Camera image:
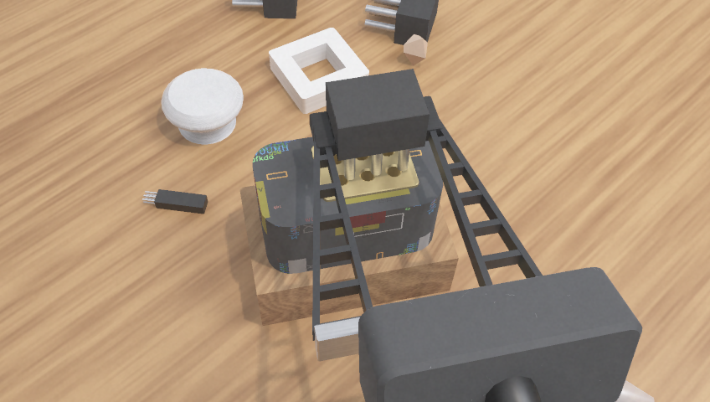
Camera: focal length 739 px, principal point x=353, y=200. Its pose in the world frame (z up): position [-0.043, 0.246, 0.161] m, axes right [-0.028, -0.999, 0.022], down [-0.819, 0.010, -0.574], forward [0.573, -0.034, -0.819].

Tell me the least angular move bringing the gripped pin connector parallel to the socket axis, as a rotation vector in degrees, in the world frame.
[1, 1, 0]
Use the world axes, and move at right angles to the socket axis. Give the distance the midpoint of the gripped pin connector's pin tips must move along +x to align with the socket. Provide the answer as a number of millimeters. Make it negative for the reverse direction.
-0.9
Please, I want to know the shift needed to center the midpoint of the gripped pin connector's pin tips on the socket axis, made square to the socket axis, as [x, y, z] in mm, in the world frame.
[-0.9, 3.9, 0.0]
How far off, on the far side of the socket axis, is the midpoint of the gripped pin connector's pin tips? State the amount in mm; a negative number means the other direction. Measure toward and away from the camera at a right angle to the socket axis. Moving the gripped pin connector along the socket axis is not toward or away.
+1.3
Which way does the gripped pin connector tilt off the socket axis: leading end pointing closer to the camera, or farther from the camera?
Farther
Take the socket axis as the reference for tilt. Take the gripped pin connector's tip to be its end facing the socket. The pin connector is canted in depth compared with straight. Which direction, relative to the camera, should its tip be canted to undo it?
Toward the camera
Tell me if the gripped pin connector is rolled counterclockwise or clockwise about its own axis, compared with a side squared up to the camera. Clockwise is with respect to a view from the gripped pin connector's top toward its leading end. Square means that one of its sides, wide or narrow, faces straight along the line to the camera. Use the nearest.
Counterclockwise
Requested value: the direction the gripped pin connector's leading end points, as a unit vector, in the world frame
[0.03, -0.01, -1.00]
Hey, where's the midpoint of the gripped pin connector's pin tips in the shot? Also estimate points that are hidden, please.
x=373, y=160
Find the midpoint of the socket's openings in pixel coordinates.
x=364, y=164
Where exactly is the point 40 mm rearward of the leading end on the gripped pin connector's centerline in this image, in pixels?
x=376, y=101
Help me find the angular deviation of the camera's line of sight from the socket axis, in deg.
38°
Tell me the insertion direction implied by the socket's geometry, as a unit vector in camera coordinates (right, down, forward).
[-0.02, 0.57, 0.82]
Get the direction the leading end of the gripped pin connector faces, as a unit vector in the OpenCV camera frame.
[-0.01, 0.55, 0.83]
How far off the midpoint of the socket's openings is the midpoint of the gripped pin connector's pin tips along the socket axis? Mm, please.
1.5 mm
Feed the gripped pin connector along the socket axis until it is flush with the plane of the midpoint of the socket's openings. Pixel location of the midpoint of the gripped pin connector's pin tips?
x=373, y=162
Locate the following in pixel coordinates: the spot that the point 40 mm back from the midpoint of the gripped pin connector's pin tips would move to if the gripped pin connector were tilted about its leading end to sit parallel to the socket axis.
x=377, y=99
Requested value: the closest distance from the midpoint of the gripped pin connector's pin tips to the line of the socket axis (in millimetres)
4.0 mm
